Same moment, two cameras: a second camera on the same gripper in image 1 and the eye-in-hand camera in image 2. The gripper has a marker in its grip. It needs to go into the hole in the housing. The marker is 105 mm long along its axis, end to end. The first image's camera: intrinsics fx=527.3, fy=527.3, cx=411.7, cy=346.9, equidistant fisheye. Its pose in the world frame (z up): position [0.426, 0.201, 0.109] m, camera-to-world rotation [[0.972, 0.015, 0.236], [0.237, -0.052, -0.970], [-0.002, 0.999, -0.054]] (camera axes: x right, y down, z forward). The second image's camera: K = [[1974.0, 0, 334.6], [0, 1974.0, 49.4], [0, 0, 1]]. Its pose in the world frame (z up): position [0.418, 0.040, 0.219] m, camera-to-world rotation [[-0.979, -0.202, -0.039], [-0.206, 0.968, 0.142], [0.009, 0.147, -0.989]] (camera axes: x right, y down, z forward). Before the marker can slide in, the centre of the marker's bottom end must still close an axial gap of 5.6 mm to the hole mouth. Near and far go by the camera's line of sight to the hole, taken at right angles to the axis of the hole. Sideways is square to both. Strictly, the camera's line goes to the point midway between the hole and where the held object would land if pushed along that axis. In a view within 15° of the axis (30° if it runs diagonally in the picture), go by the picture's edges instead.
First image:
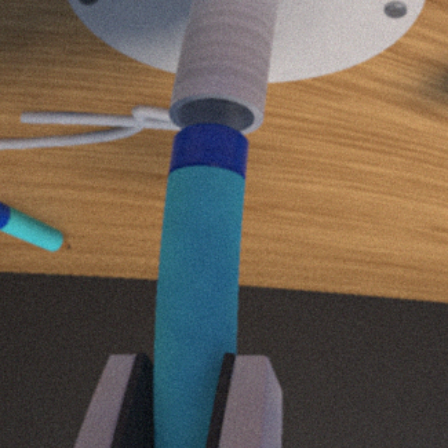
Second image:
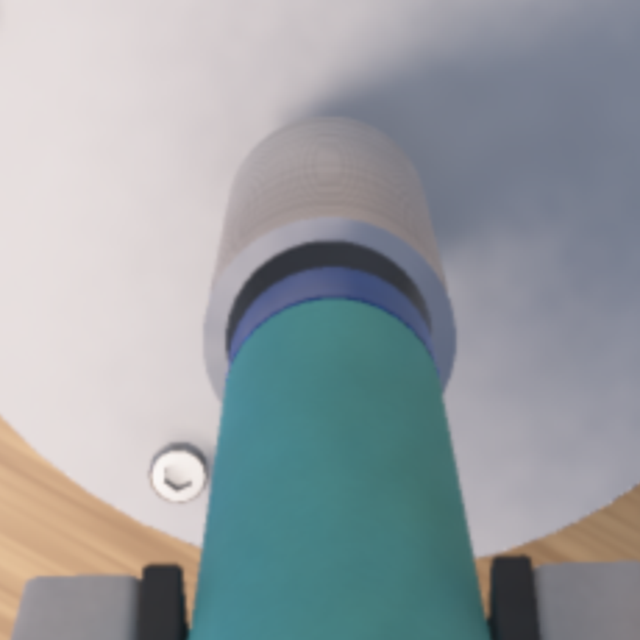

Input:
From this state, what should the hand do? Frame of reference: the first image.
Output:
It's lined up and straight, so slide it straight in.
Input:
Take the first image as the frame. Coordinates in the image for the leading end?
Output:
[211, 138]
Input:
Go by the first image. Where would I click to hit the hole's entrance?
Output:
[215, 117]
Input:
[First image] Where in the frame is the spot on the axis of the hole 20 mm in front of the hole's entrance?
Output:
[206, 198]
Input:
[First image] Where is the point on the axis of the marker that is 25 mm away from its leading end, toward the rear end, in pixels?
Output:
[200, 244]
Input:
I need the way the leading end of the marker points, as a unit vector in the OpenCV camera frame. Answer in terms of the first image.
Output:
[0.00, -1.00, 0.06]
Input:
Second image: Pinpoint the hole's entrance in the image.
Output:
[329, 341]
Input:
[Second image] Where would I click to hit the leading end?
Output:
[332, 364]
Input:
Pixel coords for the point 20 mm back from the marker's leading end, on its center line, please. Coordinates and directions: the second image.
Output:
[334, 447]
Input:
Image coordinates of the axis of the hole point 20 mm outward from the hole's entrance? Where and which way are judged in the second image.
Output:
[331, 417]
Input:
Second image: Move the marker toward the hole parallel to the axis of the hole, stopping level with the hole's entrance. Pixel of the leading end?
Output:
[331, 344]
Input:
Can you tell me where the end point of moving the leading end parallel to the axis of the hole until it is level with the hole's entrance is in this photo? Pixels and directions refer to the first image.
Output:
[214, 116]
